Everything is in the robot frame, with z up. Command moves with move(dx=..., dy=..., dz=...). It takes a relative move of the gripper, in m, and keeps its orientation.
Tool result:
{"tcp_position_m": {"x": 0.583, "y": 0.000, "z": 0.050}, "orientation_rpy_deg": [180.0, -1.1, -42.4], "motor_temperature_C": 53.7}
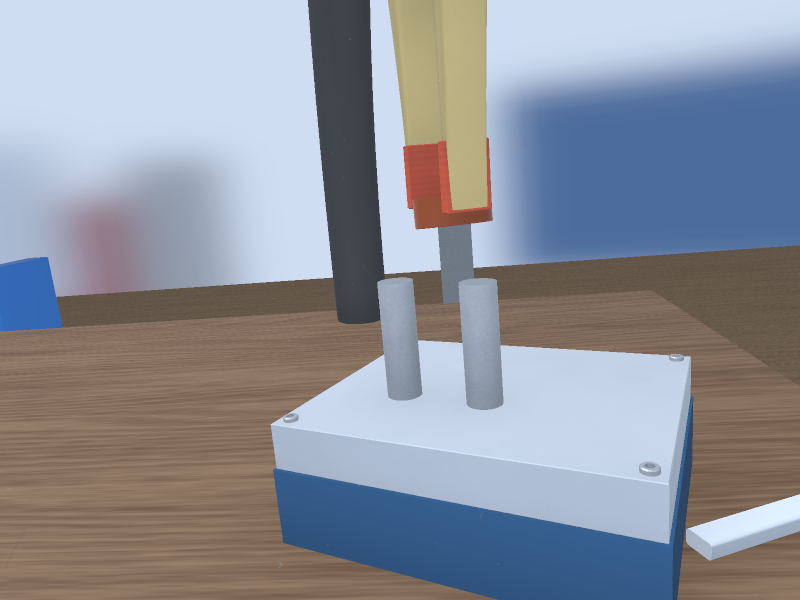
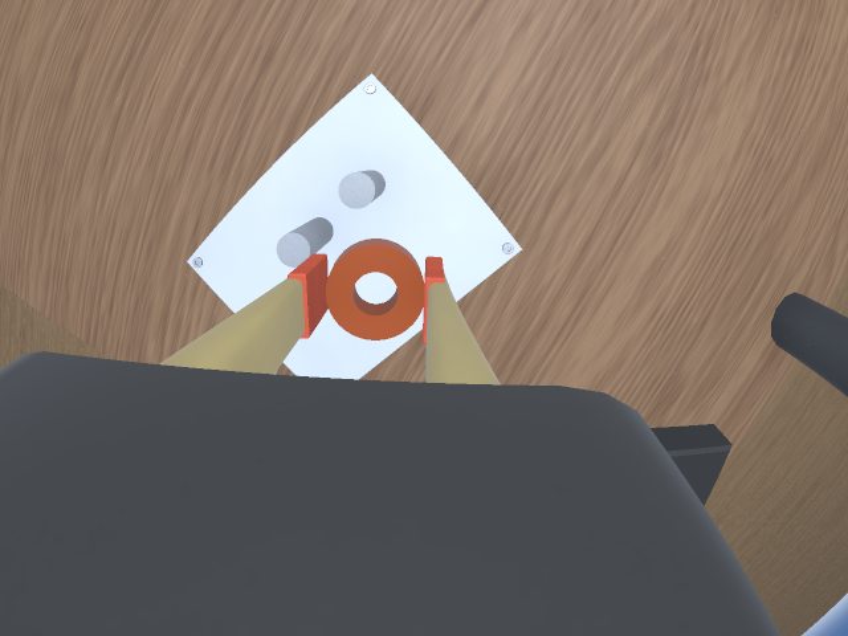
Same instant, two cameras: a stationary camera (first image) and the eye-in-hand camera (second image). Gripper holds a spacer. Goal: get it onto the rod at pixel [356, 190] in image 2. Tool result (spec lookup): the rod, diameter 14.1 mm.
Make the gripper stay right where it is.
move(dx=0.000, dy=0.000, dz=0.000)

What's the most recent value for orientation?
[180.0, -1.1, -42.4]
